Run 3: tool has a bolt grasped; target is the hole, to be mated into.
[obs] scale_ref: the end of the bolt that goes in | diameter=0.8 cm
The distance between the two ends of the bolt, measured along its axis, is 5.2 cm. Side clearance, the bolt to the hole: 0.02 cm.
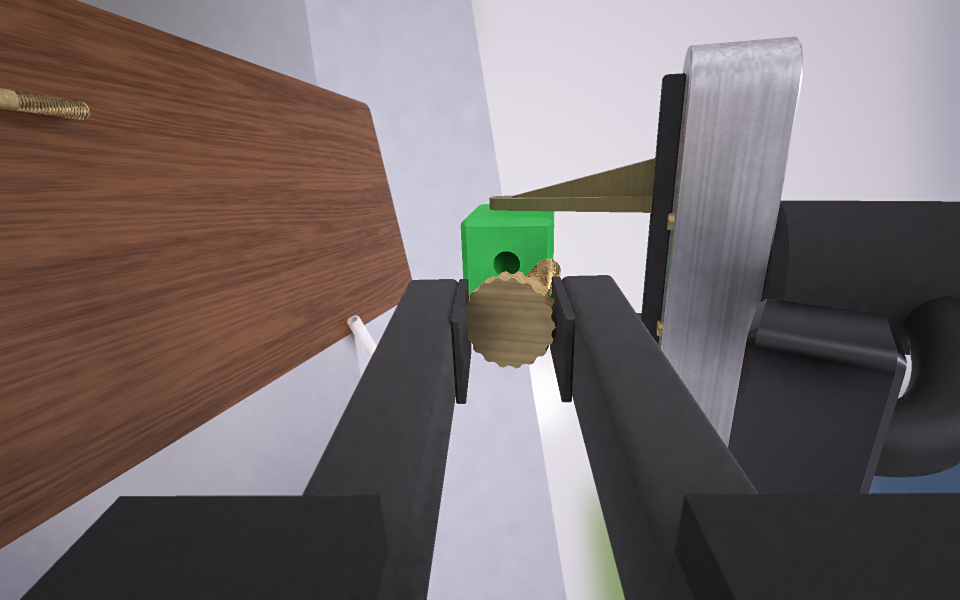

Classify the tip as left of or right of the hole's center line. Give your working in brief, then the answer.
Tip at (548, 270), hole at (506, 264)
Gap along the axis ≈ 3.4 mm
Pushed straight in, it lands at (548, 267)
Its miss has a component of 41.6 px right
Scale that way ≈ 3.22 px/mm
Offset = 41.6 / 3.22 = 12.9 mm
=> Right

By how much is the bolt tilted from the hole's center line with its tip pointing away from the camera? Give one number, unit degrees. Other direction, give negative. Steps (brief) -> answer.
Tip at (548, 270)
50 mm back along its center line: (509, 321)
If it were straight, that would be at (545, 339)
The difference has a component of 8.7 px closer to the camera
At about 4.51 px/mm, that's 8.7 / 4.51 = 1.9 mm
Its rear end leans asin(1.9 / 50) = 2° that way, so its tip points farther from the camera
=> 2

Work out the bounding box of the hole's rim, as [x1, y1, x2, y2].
[493, 251, 520, 277]

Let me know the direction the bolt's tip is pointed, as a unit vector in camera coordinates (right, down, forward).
[0.29, -0.26, 0.92]

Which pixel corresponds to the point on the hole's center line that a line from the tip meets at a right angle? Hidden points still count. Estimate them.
(505, 267)
